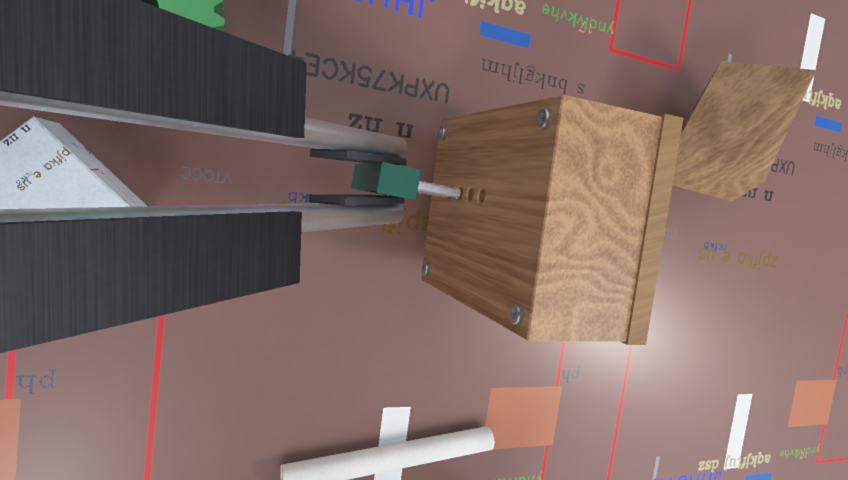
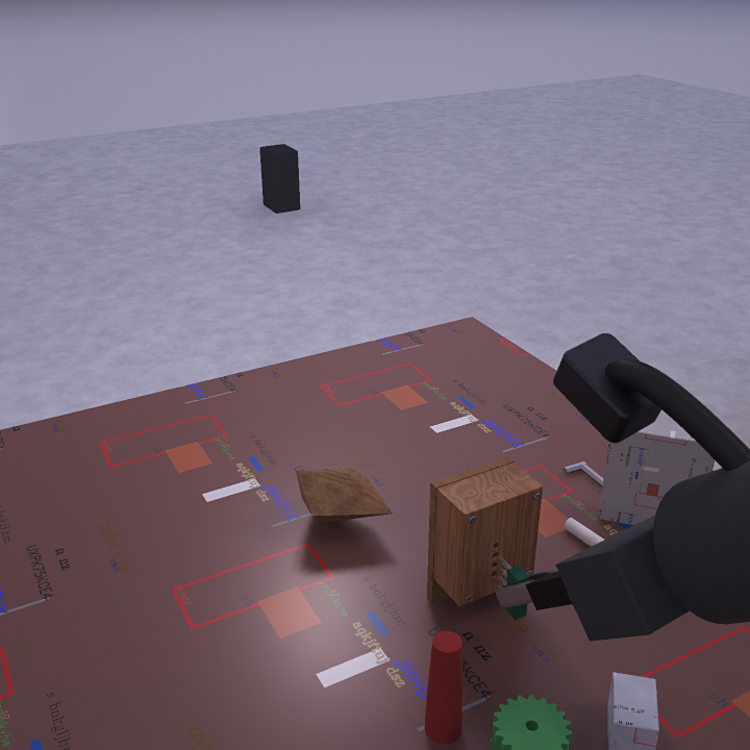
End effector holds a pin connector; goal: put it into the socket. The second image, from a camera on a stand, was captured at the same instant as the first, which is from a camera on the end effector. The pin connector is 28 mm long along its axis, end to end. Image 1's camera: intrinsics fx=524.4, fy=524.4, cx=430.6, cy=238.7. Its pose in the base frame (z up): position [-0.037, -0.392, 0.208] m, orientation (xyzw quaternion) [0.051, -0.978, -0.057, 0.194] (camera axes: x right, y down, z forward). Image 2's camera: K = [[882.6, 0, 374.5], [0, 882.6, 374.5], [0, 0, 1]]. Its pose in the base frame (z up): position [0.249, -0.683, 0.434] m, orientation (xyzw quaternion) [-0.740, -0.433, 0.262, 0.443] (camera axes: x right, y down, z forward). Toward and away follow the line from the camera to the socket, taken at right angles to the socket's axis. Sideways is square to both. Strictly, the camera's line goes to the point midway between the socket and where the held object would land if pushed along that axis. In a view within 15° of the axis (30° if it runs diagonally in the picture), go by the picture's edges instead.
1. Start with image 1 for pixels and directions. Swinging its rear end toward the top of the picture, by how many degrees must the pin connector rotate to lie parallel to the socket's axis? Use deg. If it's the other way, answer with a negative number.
-4
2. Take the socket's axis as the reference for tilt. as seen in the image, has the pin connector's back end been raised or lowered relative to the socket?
it's been raised.
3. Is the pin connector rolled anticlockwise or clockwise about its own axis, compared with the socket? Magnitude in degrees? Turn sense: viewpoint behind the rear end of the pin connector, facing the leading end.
1° anticlockwise
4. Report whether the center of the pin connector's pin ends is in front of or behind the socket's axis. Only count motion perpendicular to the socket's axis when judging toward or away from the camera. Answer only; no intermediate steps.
behind
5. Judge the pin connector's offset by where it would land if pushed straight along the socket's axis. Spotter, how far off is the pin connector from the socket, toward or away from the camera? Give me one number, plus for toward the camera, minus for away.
-7.0 mm
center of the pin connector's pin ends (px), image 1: [443, 192]
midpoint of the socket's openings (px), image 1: [464, 193]
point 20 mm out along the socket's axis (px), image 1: [407, 186]
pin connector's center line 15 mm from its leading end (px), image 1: [401, 183]
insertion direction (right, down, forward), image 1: [0.92, 0.08, 0.39]
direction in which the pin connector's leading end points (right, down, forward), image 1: [0.91, 0.14, 0.39]
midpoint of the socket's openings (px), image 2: [495, 560]
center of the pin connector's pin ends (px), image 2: [498, 572]
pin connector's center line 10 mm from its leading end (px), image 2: [507, 581]
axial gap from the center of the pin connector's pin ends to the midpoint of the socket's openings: 4.5 mm
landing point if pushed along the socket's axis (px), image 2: [494, 568]
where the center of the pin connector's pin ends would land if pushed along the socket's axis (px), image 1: [455, 193]
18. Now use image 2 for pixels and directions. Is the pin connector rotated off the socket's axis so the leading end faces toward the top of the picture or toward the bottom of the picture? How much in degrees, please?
3° up
